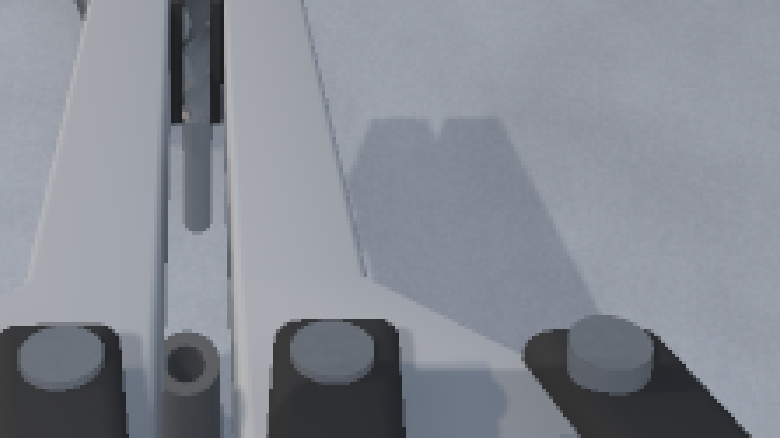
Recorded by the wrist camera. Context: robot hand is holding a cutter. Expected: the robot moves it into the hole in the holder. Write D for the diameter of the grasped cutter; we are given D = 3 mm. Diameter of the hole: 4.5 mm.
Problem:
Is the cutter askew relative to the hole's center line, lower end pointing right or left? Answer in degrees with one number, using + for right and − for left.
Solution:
-1
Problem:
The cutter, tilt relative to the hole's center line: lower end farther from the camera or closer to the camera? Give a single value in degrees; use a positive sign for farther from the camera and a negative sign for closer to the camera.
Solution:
4
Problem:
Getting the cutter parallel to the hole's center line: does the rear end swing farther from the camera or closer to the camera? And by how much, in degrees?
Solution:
4° farther
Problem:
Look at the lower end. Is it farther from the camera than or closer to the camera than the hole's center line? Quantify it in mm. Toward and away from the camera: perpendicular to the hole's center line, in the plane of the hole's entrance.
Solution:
3.1 mm farther
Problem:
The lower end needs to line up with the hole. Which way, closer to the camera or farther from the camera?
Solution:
Closer
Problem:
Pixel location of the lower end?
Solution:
[197, 221]
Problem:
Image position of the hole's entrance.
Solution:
[186, 363]
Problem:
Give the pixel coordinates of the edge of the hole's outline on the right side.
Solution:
[205, 361]
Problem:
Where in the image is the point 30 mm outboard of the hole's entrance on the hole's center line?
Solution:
[179, 219]
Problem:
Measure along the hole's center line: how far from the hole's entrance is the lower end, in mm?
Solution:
24.5 mm
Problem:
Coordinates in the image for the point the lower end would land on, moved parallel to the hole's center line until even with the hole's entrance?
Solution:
[202, 337]
